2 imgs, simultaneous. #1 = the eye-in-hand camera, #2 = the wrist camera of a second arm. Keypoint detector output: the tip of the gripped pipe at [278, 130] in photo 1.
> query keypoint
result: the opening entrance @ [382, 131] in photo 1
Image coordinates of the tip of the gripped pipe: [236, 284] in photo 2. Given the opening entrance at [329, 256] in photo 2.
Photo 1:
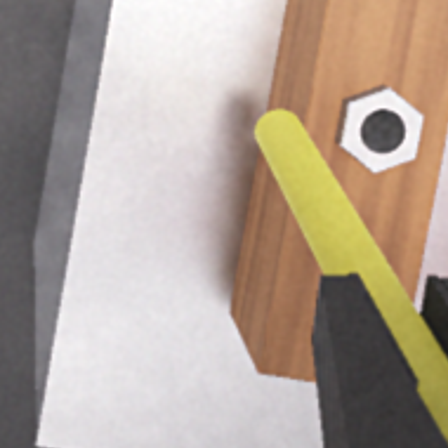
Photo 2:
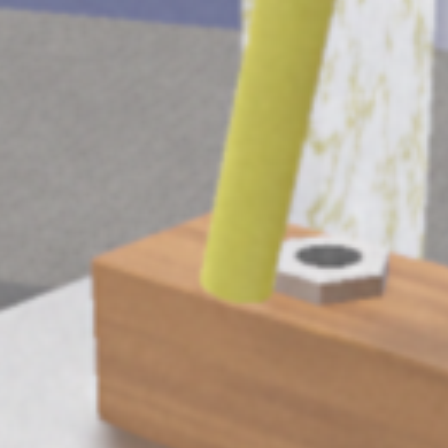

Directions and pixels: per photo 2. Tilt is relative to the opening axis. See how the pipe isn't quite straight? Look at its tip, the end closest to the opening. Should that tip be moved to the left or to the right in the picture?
Right
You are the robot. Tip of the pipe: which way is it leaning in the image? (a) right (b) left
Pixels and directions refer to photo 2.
b
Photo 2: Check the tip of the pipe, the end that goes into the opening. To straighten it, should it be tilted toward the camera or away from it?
Toward the camera
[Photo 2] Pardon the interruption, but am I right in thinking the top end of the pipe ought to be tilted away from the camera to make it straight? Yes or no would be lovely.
Yes
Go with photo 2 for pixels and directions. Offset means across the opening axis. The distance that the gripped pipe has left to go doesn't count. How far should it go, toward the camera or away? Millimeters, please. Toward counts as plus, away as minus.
-20.7 mm
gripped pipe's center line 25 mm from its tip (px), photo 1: [316, 198]
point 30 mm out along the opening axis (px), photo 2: [333, 51]
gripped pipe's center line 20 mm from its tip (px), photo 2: [264, 149]
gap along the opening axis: 3.4 mm
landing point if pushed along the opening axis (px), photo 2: [236, 308]
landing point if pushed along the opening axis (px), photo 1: [273, 125]
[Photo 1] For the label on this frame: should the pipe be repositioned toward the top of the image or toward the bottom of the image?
Bottom
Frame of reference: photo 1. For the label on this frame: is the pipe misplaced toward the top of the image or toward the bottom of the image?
Top
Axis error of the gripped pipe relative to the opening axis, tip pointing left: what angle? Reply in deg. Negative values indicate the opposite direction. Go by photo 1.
-1
